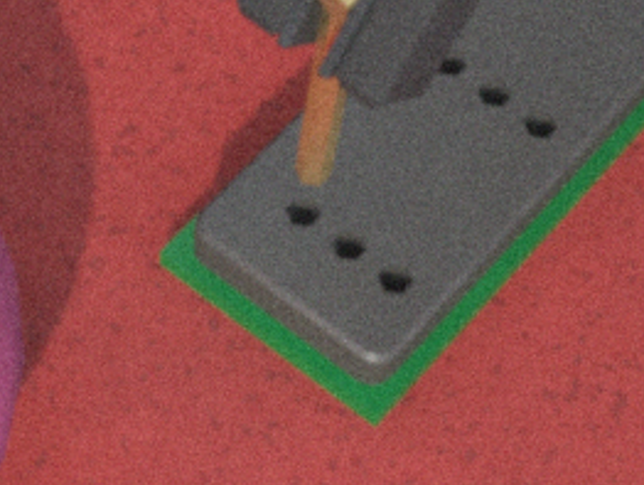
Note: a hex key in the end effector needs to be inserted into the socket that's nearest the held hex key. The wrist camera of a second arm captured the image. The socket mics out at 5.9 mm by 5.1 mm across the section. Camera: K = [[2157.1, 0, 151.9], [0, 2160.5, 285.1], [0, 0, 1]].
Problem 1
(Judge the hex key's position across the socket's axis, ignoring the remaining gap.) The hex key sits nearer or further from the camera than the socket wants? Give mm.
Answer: Nearer, 1 mm.
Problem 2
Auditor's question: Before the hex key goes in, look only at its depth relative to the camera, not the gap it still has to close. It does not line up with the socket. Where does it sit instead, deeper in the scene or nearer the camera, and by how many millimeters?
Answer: Nearer the camera, 1 mm
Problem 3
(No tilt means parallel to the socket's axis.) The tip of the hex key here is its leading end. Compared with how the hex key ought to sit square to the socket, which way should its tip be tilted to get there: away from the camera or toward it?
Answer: Toward it
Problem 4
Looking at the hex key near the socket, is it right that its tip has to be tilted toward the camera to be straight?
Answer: Yes
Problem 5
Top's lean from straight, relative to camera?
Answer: 3° toward the camera.
